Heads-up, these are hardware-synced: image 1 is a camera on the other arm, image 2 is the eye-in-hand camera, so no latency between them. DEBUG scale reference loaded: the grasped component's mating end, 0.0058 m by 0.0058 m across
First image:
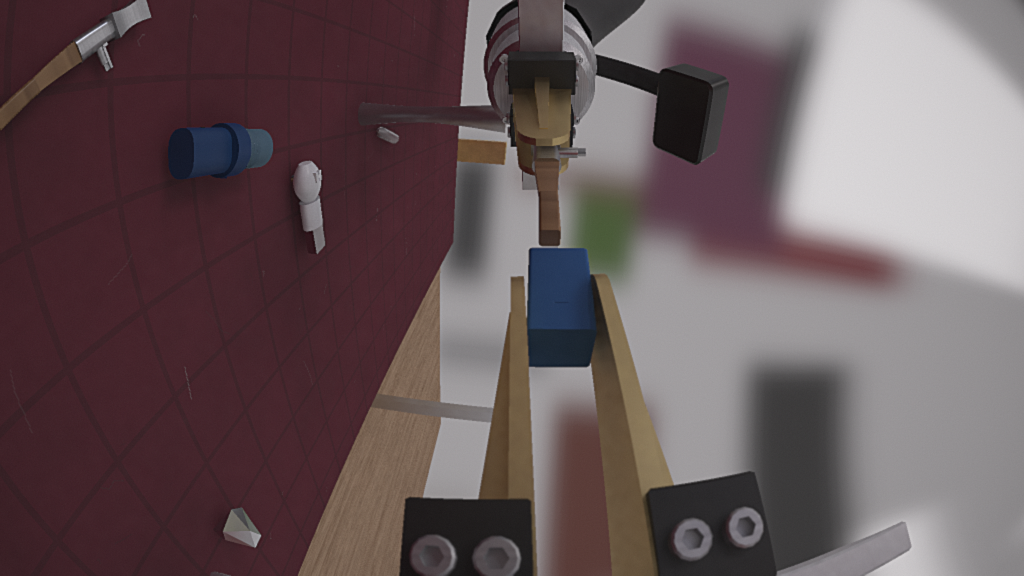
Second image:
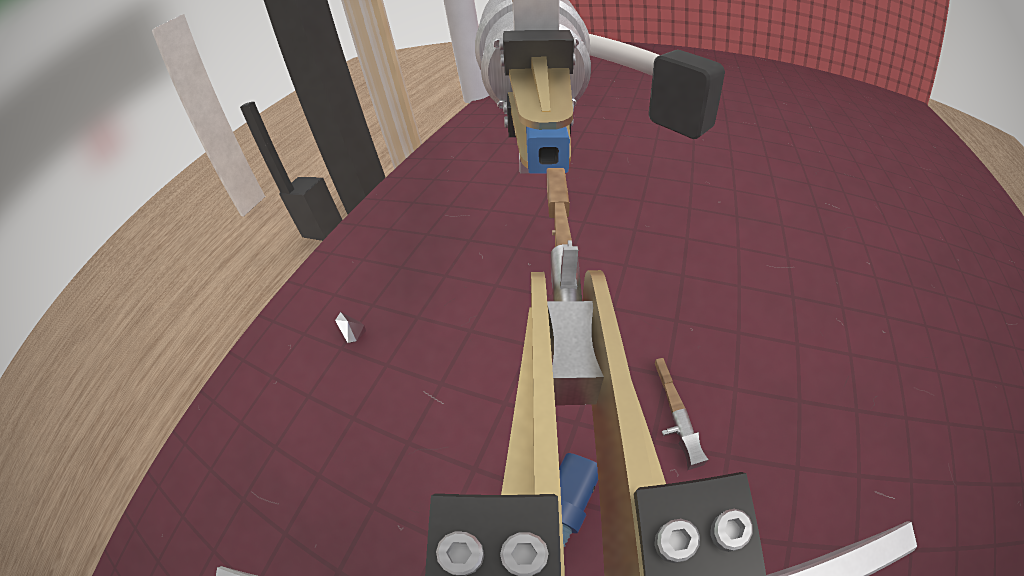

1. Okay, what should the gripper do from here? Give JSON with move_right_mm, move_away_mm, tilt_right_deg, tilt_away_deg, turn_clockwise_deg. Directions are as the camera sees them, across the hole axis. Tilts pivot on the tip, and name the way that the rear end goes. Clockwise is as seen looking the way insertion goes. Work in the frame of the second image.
{"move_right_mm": -1.2, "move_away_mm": -1.8, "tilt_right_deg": 1, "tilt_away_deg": 0, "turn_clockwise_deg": 0}
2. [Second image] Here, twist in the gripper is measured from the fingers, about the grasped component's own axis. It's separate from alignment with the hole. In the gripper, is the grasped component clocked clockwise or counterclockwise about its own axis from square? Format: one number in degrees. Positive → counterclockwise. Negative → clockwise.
0
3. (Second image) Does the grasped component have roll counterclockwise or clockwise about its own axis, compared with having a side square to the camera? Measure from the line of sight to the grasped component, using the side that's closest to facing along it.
clockwise
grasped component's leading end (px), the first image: (549, 238)
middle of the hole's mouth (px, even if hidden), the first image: (557, 269)
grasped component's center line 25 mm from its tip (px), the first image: (547, 188)
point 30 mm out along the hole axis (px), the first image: (553, 200)
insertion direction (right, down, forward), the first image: [-0.05, 0.73, -0.69]
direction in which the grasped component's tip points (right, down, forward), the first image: [-0.05, 0.71, -0.71]
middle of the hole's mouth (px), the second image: (548, 155)
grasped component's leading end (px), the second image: (555, 175)
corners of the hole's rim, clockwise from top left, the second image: (539, 147), (558, 147), (558, 163), (539, 164)
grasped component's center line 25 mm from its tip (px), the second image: (560, 223)
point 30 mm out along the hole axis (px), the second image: (556, 207)
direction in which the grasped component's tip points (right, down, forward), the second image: [0.03, -0.73, 0.68]
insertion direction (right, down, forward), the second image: [0.00, -0.73, 0.68]
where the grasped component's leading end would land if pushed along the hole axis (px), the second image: (552, 159)
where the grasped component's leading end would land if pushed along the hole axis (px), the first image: (550, 264)
